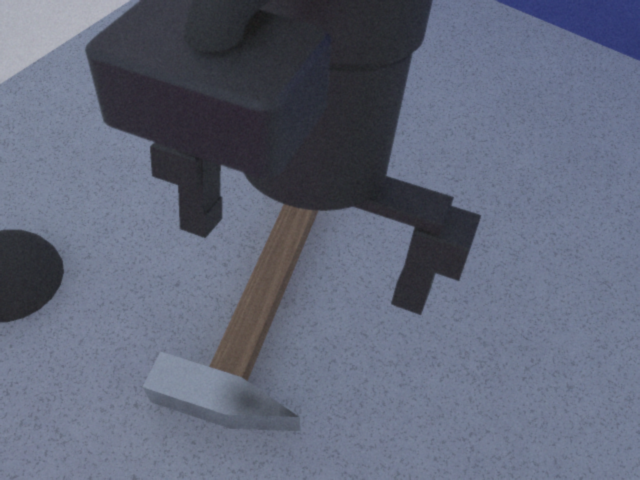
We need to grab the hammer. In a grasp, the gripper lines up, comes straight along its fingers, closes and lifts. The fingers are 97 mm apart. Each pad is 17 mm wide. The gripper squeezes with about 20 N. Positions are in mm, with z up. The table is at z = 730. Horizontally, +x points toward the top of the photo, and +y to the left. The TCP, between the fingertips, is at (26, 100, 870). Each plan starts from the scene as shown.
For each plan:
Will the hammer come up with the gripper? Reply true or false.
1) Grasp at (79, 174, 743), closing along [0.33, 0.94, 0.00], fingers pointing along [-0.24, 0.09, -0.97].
false
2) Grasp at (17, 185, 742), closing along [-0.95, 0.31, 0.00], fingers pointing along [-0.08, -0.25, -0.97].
true
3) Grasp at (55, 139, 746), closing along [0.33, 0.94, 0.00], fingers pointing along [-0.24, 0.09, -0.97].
true
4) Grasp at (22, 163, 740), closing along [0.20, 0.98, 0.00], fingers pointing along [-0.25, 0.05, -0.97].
true
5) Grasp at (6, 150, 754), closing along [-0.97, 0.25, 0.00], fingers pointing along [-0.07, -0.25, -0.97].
true
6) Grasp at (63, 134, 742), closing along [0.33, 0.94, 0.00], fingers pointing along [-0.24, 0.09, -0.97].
true
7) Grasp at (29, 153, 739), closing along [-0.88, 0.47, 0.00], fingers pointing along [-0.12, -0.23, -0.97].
false
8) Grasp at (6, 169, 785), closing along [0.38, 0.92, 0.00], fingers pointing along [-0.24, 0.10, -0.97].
false
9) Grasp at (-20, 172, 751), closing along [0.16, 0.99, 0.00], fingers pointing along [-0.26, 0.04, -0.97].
false
